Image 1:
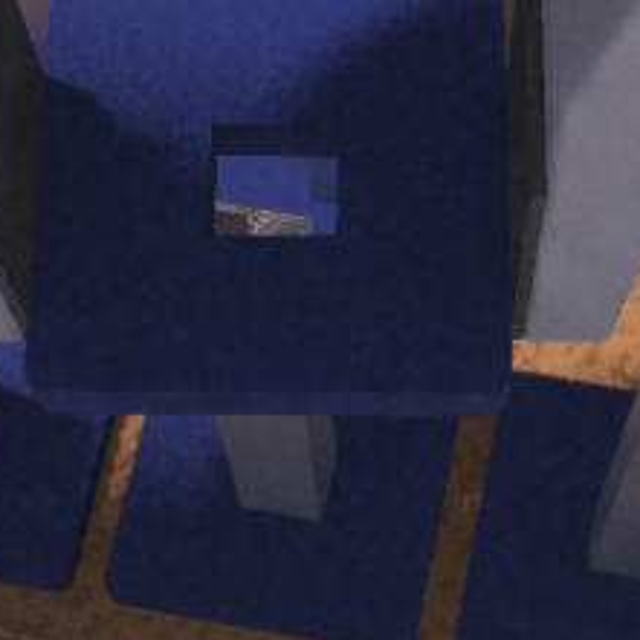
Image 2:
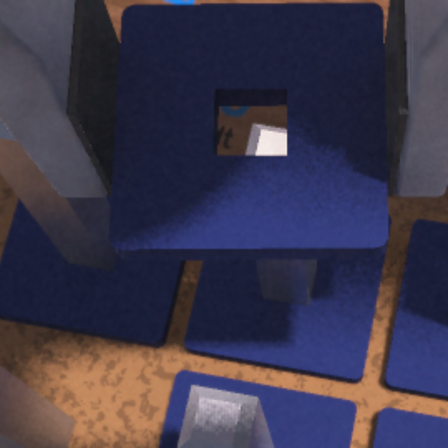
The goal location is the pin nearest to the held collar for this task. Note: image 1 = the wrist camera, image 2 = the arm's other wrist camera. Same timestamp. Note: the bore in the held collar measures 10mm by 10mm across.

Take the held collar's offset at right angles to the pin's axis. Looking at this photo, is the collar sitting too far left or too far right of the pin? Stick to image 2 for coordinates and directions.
It's sitting too far left.

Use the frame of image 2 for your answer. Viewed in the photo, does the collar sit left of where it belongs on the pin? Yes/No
Yes

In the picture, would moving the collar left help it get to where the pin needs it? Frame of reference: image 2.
No

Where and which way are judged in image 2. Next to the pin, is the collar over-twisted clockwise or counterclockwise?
counterclockwise

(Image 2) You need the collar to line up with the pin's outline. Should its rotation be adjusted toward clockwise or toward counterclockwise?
It should be adjusted toward clockwise.
